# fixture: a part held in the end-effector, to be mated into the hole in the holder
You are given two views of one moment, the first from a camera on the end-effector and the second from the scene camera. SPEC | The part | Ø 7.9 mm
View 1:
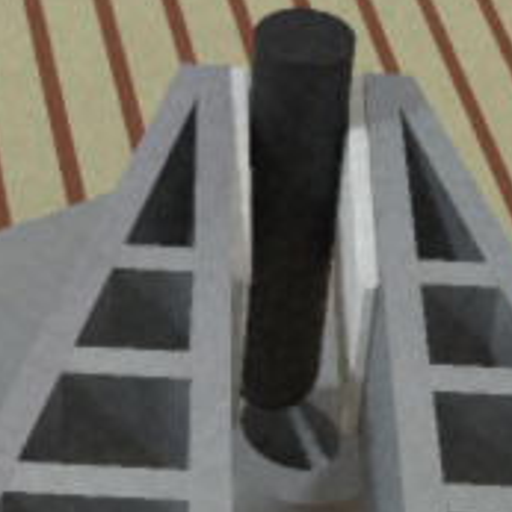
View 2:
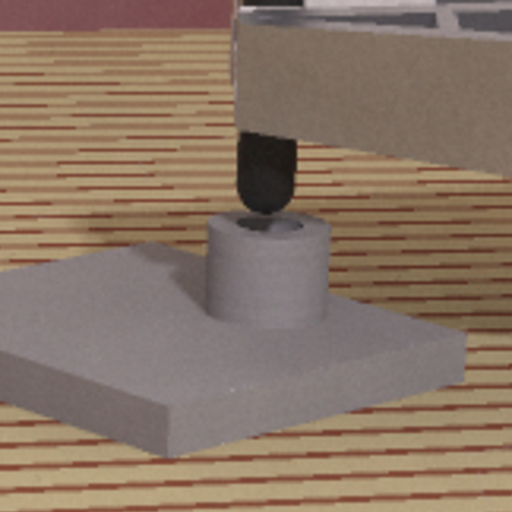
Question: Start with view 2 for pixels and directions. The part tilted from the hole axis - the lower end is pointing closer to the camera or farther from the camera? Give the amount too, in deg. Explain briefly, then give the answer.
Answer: If it were straight, the part would be seen about 76° from end-on
It's seen about 64° from end-on
Its back end leans 76 - 64 = 12° closer to the camera, so its lower end points farther from the camera
So: Farther, 12°
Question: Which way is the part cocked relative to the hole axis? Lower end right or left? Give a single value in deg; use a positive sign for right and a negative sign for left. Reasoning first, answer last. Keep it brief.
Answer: Lower end at (264, 211)
20 mm back along its center line: (270, 73)
If it were straight, that would be at (271, 63)
The difference has a component of 0.0 px left
At about 7.64 px/mm, that's 0.0 / 7.64 = 0.0 mm
Its back end leans asin(0.0 / 20) = 0° that way
So: 0
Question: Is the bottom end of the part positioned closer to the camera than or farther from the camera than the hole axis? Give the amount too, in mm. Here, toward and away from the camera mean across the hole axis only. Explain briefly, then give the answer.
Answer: View 2: lower end at (264, 211), hole at (269, 224)
View 1: lower end at (270, 397), hole at (290, 431)
Let g be the gap along the axis, d the offset away from view 2's camera, and s the offset to the right in view 2
s ≈ -0.7 mm
In view 2 it looks 1.7 mm out along the axis: 0.97 g + 0.24 d = 1.7
In view 1 it looks -2.7 mm across the axis (right is positive): 0.98 d + 0.21 s = -2.7
Solving: g = 2.4 mm, d = -2.6 mm
So: Closer, 2.6 mm
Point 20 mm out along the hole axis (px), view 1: (361, 259)
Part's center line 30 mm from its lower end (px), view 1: (297, 114)
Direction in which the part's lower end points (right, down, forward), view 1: [-0.05, 0.84, 0.53]
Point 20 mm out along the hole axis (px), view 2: (276, 77)
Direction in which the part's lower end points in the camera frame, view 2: [-0.05, 0.87, 0.48]
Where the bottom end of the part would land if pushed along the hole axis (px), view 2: (263, 228)
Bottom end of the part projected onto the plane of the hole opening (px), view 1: (262, 417)
